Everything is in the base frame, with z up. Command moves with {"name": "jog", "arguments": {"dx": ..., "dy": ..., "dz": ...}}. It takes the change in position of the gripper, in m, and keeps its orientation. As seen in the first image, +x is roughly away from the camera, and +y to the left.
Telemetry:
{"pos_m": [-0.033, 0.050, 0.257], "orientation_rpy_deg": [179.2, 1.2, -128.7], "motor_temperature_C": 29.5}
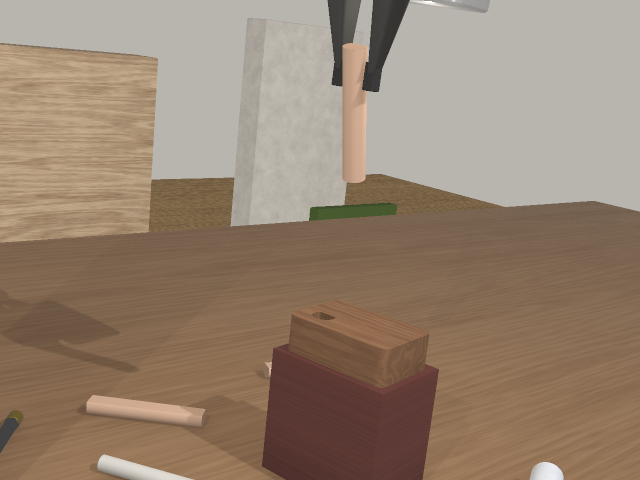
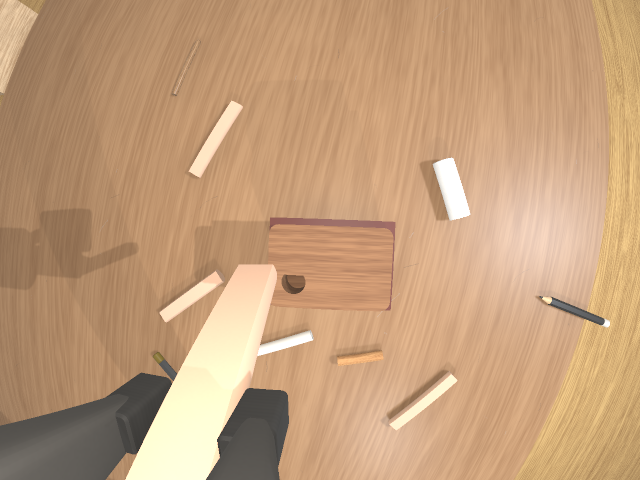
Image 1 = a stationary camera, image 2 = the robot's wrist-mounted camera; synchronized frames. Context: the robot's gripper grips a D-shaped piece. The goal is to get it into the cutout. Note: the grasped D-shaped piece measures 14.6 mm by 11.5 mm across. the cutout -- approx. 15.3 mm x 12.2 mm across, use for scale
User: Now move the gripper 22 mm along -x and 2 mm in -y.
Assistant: {"name": "jog", "arguments": {"dx": -0.022, "dy": -0.002, "dz": 0.000}}
